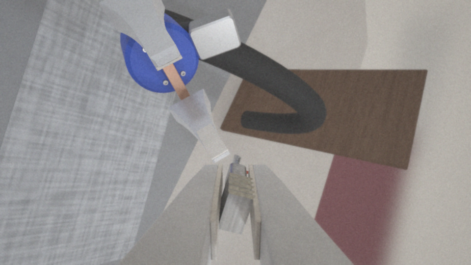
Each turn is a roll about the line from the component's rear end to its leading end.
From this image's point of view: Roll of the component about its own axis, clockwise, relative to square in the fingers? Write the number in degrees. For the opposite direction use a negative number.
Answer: 16.0
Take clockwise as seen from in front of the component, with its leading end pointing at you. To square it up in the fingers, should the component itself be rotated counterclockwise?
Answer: no
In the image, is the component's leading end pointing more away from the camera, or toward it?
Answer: away
